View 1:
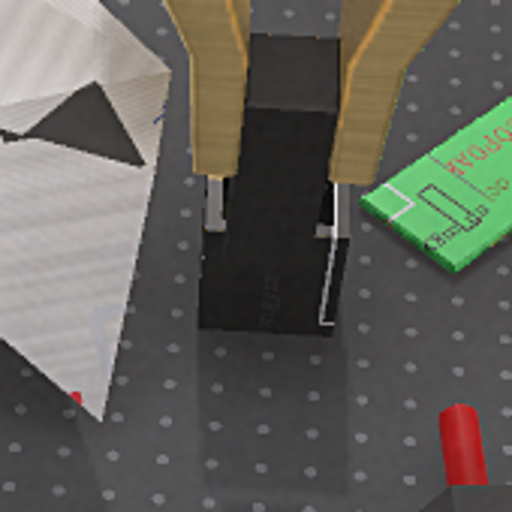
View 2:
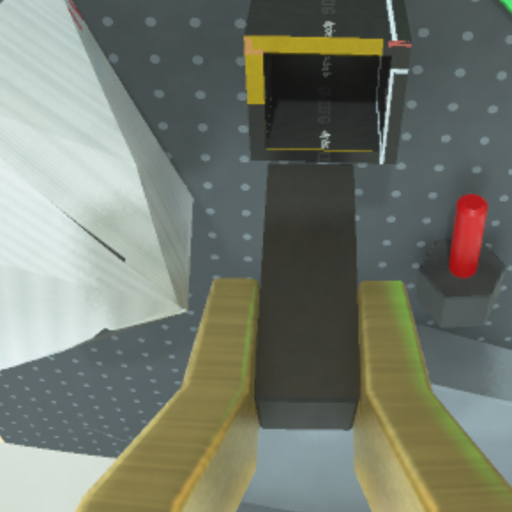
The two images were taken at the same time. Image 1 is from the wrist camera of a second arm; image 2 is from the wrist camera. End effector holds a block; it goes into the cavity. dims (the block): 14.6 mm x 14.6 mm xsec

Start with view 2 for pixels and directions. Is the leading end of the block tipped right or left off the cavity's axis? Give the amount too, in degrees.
Left, 1 degree

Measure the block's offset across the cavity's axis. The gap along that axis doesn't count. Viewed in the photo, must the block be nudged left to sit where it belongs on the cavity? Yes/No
No

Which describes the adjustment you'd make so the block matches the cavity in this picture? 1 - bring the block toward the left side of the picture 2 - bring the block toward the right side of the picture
2

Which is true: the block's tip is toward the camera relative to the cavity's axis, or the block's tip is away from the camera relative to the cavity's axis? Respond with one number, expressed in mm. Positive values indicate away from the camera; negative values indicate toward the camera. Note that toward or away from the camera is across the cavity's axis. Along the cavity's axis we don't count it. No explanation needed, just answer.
+17.1

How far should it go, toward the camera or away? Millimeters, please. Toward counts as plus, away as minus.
+17.1 mm

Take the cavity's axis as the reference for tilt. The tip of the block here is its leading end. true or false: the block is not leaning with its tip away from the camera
true

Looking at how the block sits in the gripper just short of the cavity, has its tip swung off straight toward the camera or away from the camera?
Its tip has swung 8° toward the camera.

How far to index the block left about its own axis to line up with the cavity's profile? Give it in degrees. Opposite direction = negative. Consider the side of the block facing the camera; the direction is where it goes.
0
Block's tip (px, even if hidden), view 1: (266, 241)
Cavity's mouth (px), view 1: (278, 182)
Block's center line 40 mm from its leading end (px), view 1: (291, 80)
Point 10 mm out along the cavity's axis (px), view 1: (284, 139)
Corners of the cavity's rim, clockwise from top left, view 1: (225, 140), (334, 147), (334, 225), (221, 219)
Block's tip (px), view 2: (310, 187)
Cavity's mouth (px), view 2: (325, 104)
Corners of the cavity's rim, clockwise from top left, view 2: (262, 52), (392, 55), (381, 152), (266, 149)
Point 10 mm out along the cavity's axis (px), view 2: (325, 144)
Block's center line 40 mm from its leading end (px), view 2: (306, 402)
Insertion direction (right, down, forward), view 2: [0.03, -0.69, 0.72]
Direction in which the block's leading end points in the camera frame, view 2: [0.02, -0.79, 0.61]
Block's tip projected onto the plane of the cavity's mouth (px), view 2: (310, 179)
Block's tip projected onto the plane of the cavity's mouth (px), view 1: (264, 250)
